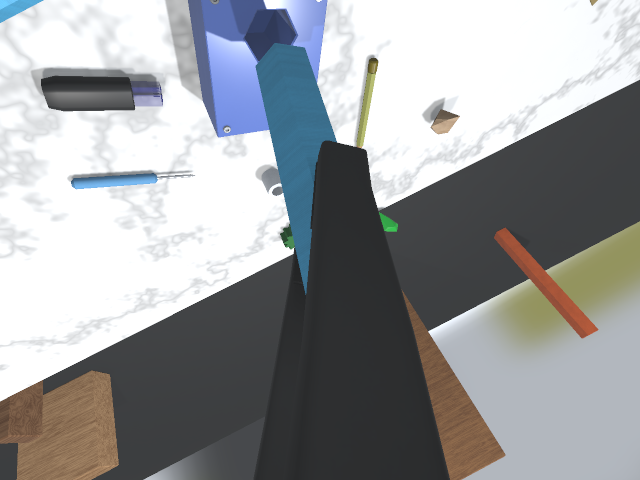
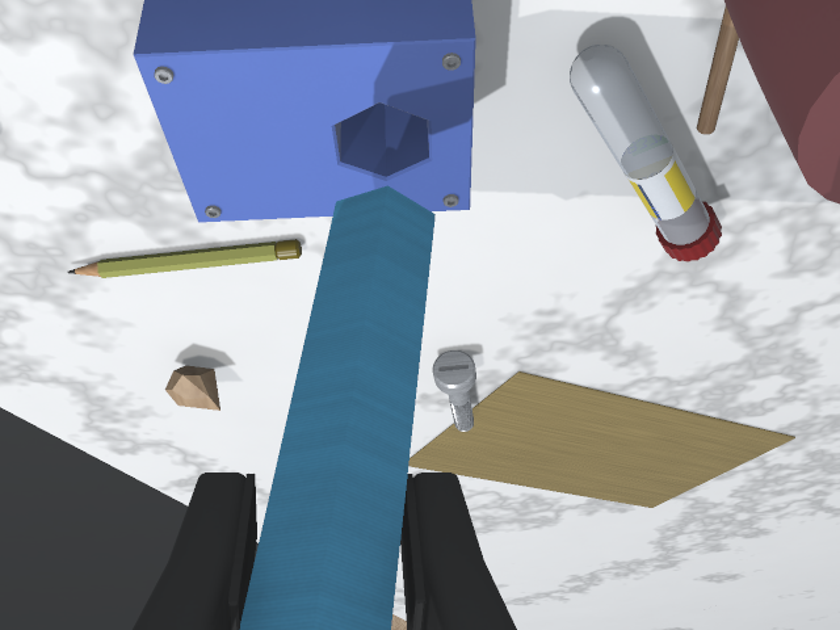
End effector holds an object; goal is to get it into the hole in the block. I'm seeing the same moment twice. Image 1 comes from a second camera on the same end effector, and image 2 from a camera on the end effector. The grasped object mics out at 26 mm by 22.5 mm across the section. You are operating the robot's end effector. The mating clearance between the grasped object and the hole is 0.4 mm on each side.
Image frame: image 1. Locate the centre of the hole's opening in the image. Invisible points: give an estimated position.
(271, 36)
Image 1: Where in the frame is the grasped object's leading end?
(284, 69)
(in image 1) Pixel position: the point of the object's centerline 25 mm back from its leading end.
(295, 107)
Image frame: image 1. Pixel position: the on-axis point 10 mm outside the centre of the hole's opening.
(278, 46)
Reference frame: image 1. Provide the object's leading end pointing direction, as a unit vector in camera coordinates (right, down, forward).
[-0.22, -0.85, 0.47]
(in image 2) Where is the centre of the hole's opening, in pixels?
(383, 143)
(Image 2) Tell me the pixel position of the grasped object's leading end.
(383, 229)
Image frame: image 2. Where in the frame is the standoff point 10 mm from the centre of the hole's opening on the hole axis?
(383, 173)
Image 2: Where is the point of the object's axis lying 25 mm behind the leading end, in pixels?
(370, 308)
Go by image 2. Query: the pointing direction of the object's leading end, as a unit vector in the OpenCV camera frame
[0.08, -0.74, 0.67]
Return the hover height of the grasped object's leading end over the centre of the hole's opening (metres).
0.0311
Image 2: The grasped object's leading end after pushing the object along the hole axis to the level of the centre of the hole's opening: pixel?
(382, 130)
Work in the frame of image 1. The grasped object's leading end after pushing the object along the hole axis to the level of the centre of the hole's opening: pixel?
(262, 37)
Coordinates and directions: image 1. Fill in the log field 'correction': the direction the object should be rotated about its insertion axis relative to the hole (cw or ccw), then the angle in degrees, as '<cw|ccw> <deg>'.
ccw 7
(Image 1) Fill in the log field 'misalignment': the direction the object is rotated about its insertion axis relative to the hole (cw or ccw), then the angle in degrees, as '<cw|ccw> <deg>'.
cw 7
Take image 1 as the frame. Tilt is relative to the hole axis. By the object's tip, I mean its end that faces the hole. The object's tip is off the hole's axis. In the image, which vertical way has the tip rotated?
Up
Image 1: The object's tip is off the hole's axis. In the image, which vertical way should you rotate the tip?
Down
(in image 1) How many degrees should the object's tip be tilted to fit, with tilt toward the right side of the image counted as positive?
-11°
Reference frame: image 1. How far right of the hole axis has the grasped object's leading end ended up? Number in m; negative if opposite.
-0.0046
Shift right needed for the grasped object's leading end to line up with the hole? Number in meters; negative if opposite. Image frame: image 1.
0.0046
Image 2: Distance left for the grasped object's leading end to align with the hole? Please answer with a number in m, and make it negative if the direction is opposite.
-0.0002
